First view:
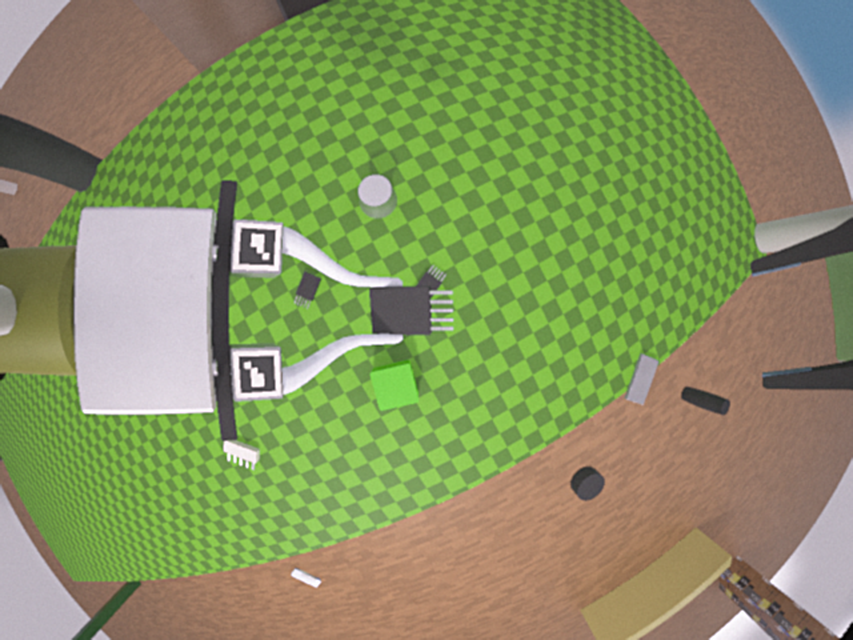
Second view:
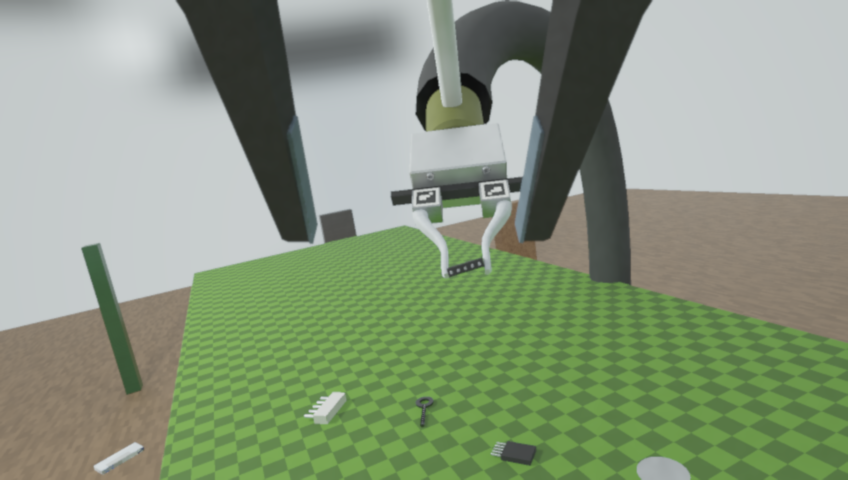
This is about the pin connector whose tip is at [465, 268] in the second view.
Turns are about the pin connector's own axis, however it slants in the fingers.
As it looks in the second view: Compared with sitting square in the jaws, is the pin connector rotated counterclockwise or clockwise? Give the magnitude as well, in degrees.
counterclockwise, 11.8 deg

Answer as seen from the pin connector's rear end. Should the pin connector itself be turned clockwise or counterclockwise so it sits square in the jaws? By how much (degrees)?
counterclockwise, 11.8 deg

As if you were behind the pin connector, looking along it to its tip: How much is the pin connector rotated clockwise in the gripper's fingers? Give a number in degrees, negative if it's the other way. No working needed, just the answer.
11.8

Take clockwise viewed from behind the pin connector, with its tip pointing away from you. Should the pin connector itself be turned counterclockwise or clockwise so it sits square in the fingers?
counterclockwise
